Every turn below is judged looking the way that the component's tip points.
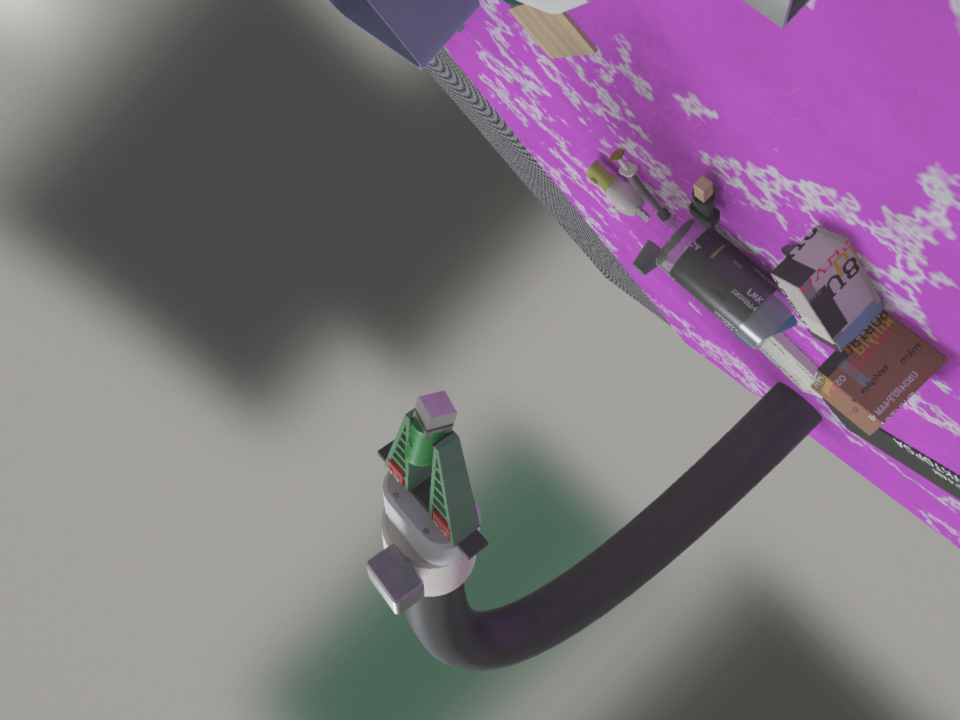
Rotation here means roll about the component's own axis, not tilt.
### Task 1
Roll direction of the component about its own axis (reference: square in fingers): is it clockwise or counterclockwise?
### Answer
counterclockwise
